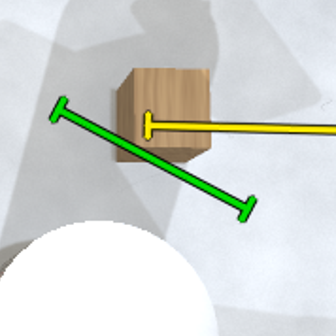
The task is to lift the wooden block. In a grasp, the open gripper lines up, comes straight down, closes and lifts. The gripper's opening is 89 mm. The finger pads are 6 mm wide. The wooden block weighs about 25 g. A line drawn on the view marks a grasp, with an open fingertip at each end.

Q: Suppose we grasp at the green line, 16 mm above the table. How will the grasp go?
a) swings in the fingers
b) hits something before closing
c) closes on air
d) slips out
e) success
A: d
